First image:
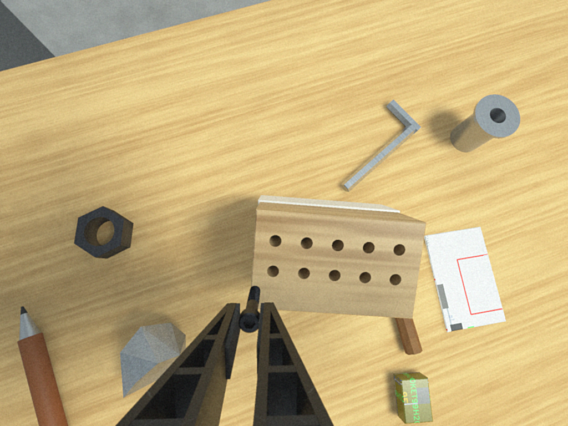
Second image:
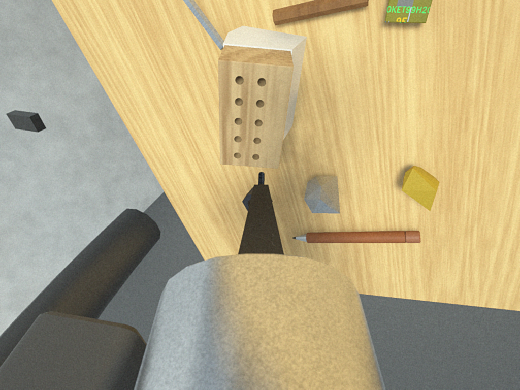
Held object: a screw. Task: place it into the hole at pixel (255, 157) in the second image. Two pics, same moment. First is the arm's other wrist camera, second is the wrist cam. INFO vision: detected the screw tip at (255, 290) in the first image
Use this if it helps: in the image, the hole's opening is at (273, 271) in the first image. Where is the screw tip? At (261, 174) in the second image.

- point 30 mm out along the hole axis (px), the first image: (271, 303)
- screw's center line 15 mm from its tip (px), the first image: (251, 308)
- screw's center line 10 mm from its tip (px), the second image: (261, 183)
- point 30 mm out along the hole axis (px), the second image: (254, 186)
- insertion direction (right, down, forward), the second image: [0.02, -0.66, 0.75]
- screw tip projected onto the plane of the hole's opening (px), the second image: (261, 165)
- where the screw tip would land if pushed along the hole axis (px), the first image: (256, 280)
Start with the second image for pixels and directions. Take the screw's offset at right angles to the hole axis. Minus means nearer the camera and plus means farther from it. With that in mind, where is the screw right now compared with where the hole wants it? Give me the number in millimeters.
+6.2 mm
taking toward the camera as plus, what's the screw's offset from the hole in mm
-6.2 mm
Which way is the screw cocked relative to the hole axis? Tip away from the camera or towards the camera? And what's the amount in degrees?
0 degrees
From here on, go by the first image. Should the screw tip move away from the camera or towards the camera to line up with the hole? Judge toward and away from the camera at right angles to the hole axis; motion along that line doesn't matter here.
towards
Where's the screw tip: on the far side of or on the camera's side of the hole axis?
far side
